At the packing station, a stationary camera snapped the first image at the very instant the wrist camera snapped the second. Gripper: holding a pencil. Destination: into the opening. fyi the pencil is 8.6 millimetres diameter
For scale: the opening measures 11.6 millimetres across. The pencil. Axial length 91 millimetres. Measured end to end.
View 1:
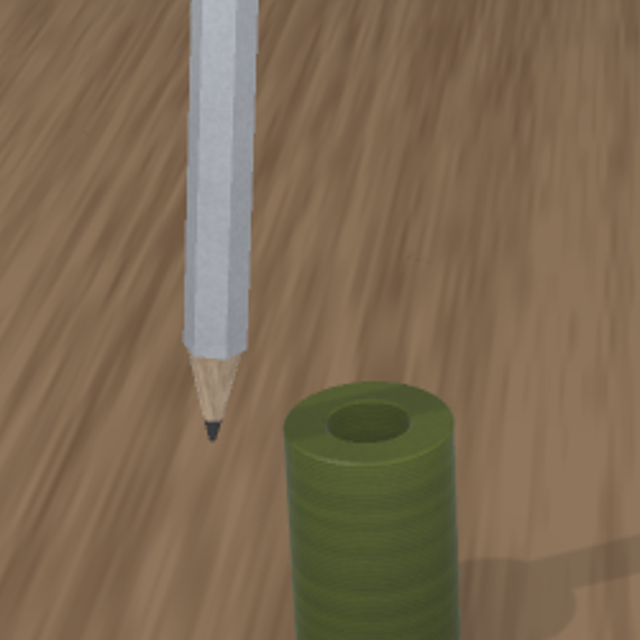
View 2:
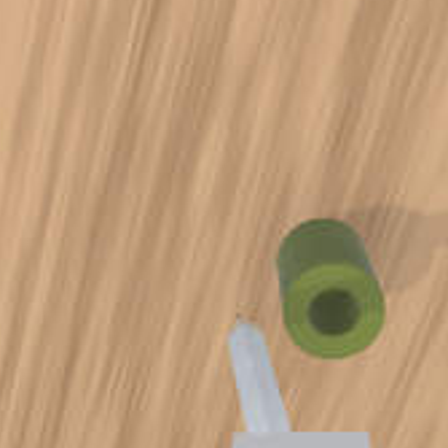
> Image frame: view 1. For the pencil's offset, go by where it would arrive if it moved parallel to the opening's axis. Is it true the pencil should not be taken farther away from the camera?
No

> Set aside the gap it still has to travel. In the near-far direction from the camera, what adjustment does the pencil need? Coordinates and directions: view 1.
Move it farther from the camera.
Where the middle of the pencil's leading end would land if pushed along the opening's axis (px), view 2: (239, 316)
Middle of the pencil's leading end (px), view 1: (212, 440)

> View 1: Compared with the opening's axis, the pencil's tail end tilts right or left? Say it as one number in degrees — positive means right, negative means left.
5
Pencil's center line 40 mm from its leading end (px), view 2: (260, 399)
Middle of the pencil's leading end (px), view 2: (239, 316)
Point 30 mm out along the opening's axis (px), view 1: (359, 217)
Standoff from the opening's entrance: 0.2 mm
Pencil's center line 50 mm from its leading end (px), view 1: (222, 89)
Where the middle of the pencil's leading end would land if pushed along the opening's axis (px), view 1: (212, 441)
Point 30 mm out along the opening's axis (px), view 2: (349, 372)
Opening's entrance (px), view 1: (368, 420)
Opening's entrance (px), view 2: (334, 313)

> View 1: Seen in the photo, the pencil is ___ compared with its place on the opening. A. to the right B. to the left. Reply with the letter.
B

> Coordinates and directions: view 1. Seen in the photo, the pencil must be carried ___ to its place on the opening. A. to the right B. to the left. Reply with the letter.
A

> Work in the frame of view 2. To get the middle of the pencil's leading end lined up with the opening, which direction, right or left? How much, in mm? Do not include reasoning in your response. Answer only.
Right, 21.3 mm

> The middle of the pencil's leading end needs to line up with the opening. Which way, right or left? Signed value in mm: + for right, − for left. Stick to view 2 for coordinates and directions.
21.3
